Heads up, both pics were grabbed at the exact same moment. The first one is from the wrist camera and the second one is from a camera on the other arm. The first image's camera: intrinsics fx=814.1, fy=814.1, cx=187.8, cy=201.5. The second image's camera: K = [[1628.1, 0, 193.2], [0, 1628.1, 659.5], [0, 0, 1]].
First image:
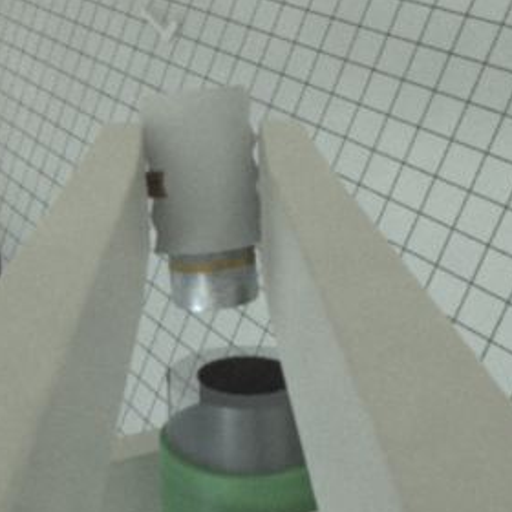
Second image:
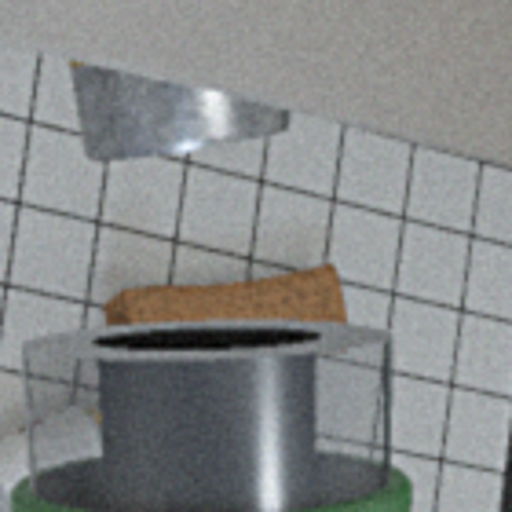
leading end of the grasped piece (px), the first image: [216, 300]
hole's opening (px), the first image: [246, 374]
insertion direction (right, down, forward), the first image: [0.02, 0.98, 0.19]
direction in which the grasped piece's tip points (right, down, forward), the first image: [0.11, 0.99, 0.09]
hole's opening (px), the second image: [206, 338]
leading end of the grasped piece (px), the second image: [188, 146]
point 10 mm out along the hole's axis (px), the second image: [202, 194]
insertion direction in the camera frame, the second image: [0.03, 0.96, 0.29]
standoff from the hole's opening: 13.2 mm
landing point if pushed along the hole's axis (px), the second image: [194, 345]
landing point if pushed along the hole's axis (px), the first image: [217, 377]
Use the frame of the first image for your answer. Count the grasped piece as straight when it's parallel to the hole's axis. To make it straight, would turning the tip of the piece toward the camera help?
No
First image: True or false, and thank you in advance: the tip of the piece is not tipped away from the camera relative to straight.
True
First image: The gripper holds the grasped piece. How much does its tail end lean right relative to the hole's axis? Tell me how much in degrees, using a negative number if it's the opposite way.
-6
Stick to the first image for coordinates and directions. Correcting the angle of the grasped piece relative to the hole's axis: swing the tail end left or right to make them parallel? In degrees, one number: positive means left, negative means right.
-6
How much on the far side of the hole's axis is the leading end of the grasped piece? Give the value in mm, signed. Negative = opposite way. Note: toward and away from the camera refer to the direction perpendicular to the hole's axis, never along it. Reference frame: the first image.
-1.5
